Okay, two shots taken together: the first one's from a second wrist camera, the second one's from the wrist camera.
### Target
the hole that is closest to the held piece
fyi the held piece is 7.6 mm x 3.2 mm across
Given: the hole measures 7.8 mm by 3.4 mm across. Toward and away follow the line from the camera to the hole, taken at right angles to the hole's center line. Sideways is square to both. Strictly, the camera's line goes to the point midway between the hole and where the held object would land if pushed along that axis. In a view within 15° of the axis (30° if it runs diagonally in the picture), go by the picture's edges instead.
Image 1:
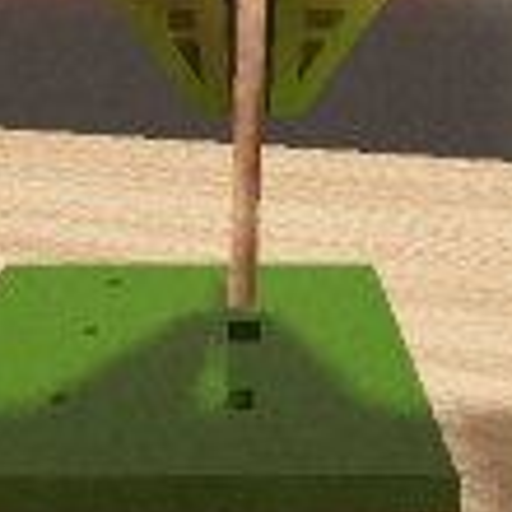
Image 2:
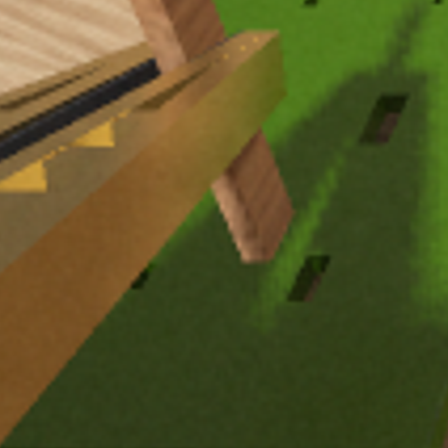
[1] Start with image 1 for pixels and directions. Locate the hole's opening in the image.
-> (240, 398)
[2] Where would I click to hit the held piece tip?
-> (241, 300)
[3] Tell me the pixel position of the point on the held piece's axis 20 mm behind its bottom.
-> (247, 135)
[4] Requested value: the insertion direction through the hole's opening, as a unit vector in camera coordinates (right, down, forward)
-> [0.00, 1.00, 0.08]
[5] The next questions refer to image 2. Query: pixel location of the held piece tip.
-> (270, 237)
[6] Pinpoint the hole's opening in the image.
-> (309, 277)
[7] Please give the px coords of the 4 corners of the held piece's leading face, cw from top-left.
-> (269, 213), (294, 214), (270, 262), (244, 262)
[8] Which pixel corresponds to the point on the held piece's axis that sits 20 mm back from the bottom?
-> (224, 127)
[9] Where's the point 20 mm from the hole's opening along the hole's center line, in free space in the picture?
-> (264, 179)
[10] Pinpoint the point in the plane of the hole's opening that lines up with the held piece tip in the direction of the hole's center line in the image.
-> (300, 301)
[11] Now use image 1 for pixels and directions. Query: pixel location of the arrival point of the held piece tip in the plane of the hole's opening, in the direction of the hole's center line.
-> (242, 408)
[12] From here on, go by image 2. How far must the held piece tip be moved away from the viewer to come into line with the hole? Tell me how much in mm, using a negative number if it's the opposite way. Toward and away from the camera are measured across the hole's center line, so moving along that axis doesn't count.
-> 3.1
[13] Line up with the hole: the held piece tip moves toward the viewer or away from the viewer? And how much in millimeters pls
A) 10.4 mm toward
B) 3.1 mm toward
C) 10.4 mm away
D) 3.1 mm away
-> D
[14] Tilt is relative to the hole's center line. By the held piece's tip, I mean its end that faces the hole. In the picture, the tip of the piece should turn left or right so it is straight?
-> right
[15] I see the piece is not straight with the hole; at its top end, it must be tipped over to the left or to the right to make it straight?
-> It must be tipped to the left.
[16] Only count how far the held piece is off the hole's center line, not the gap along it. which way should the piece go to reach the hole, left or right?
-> right
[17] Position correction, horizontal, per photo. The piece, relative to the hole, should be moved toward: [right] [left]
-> Right
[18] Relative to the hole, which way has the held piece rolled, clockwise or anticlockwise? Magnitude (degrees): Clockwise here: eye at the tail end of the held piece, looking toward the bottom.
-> 0.6° anticlockwise
